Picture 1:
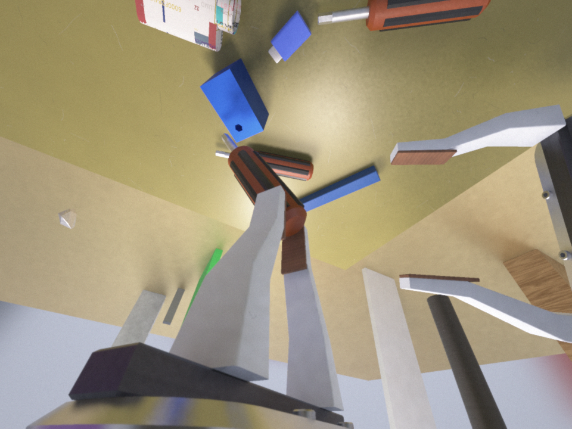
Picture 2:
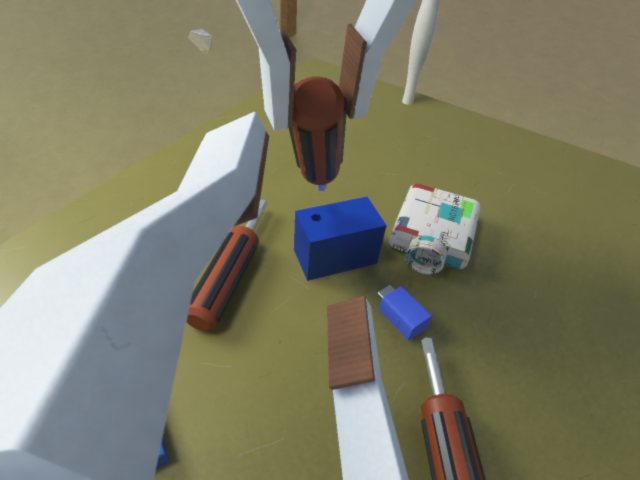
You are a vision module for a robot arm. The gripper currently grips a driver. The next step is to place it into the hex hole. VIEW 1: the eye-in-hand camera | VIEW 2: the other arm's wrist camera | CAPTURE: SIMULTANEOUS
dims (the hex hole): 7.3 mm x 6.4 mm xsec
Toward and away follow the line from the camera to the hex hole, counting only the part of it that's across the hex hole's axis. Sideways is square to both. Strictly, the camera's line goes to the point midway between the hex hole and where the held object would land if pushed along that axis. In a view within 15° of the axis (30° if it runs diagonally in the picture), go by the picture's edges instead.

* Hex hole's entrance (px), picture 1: [238, 127]
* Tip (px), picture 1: [224, 136]
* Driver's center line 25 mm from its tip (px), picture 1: [235, 151]
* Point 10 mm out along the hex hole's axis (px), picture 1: [236, 133]
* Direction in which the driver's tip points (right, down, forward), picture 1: [-0.49, -0.64, 0.59]
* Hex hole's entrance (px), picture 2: [316, 217]
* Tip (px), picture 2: [321, 186]
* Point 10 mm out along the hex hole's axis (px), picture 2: [317, 205]
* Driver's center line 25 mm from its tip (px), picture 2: [320, 173]
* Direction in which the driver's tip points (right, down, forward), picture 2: [0.05, 0.17, 0.98]
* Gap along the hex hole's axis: 19.8 mm
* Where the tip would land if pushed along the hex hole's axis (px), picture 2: [319, 210]
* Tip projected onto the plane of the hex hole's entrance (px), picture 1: [230, 126]
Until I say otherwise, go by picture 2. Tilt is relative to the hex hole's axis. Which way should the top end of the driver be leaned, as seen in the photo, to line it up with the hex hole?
Right
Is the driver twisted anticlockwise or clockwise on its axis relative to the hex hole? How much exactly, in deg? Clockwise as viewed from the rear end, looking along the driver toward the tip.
Unclear from this view: probably between 2° anticlockwise and 35° anticlockwise. I'd look again from closer, or from another side.
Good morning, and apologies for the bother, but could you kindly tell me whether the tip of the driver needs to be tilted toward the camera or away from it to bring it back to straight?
Toward
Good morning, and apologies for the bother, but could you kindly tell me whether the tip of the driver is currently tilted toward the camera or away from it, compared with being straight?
Away
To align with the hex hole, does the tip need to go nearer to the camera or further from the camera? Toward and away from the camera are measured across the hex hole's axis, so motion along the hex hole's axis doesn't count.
Nearer
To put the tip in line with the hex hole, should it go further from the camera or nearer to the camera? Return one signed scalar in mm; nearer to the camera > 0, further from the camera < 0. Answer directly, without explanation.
6.7
